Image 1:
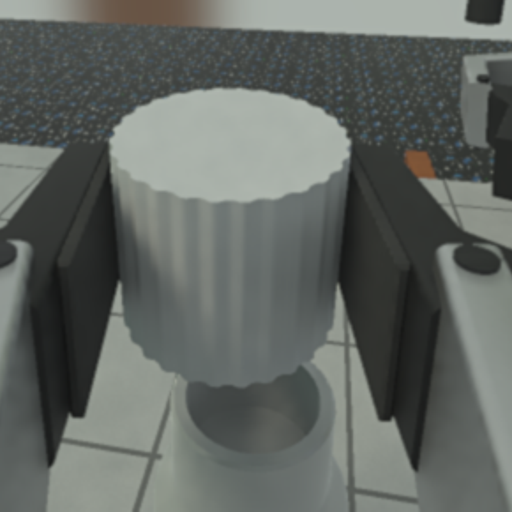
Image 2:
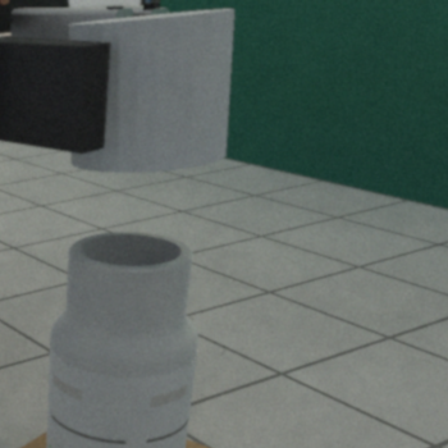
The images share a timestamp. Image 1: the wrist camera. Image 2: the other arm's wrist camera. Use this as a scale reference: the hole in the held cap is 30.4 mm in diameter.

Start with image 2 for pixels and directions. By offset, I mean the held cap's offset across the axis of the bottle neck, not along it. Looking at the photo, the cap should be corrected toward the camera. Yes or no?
Yes

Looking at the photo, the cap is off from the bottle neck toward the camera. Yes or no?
No

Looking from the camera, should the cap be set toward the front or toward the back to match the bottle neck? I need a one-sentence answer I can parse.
It should be set toward the front.

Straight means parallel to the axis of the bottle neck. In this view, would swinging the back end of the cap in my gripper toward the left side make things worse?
Yes

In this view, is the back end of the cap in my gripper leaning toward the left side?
Yes

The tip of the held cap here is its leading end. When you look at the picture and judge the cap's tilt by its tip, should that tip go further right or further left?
The tip should go further left.

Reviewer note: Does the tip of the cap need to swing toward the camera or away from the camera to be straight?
The tip needs to swing 3° away from the camera.

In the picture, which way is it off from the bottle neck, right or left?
right

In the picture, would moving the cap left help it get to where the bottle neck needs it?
Yes
